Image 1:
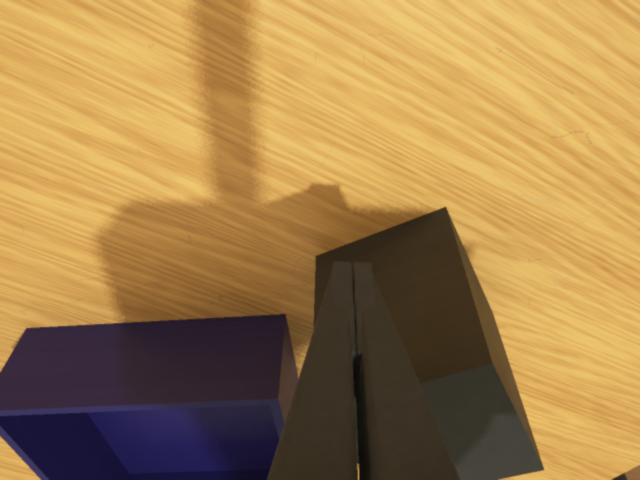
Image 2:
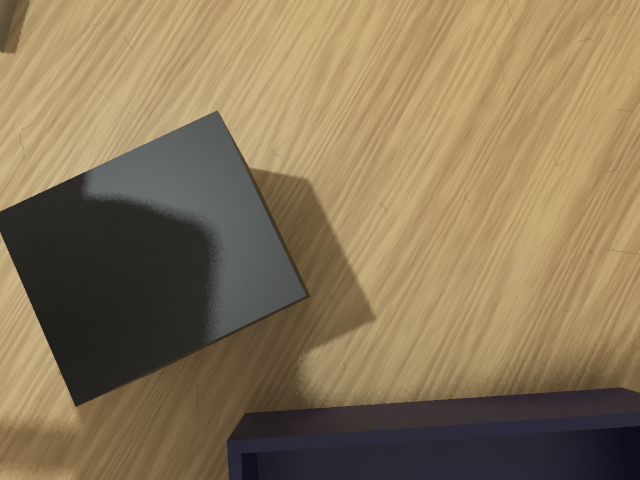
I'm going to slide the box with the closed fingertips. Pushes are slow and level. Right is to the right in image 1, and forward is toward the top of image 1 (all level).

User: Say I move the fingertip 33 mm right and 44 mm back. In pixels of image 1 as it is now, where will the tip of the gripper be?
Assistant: (445, 381)

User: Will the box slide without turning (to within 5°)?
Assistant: No.
